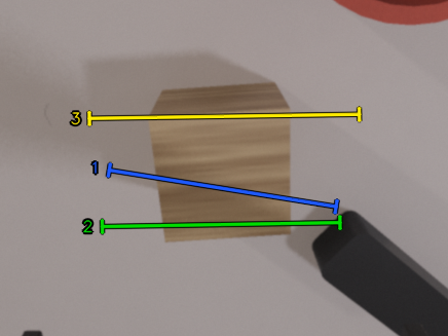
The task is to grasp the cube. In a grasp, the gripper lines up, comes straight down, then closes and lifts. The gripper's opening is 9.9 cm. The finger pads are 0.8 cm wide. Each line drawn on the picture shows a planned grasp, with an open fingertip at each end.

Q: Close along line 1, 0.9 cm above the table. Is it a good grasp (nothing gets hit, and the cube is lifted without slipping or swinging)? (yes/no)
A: yes
